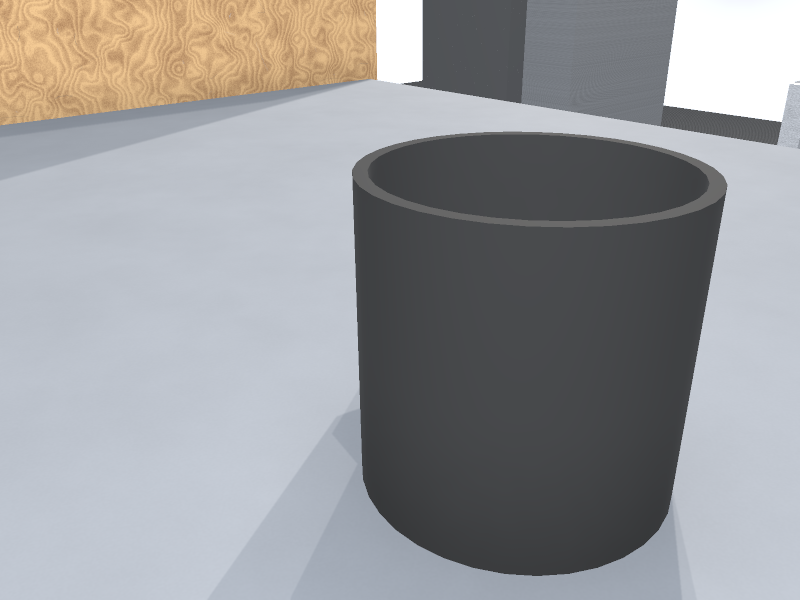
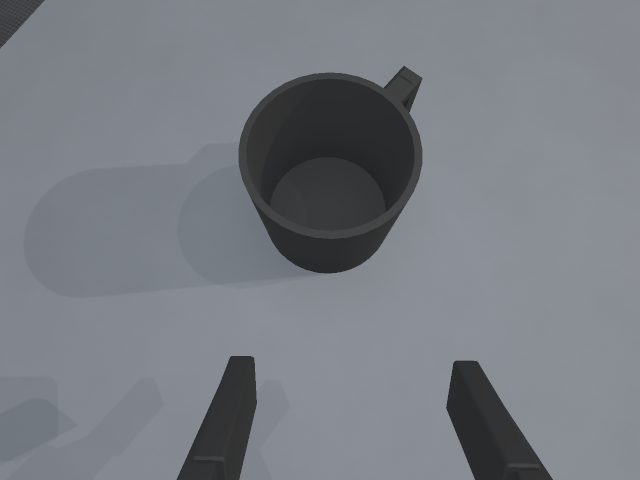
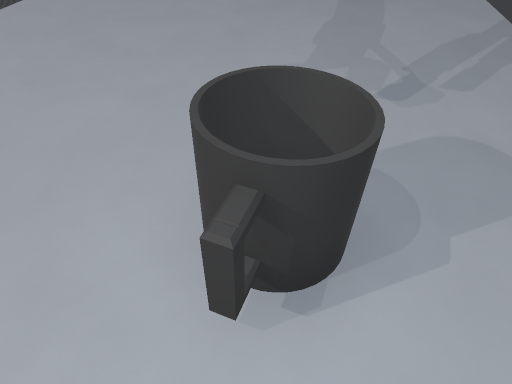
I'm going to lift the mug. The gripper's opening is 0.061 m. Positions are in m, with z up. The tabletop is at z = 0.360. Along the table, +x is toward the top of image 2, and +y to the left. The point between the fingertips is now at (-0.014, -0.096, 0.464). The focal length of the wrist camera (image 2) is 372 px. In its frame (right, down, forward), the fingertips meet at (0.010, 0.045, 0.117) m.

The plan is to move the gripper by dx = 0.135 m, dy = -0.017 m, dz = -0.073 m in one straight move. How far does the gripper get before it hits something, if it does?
About 0.060 m

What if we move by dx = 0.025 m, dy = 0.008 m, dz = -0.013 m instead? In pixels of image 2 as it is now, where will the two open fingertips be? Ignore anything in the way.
(242, 304) and (407, 307)

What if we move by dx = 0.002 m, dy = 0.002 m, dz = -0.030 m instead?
(264, 367) and (418, 370)

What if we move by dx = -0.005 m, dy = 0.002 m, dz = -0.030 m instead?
(263, 385) and (419, 389)

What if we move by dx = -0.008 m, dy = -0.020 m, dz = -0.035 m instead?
(319, 394) and (471, 397)

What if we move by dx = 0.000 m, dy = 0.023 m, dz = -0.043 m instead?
(218, 370) and (361, 373)

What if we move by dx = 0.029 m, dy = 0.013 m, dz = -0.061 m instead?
(254, 305) and (377, 307)

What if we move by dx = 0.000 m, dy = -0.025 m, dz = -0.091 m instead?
(329, 364) and (440, 366)

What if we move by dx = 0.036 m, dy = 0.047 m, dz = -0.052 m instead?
(178, 288) and (306, 291)
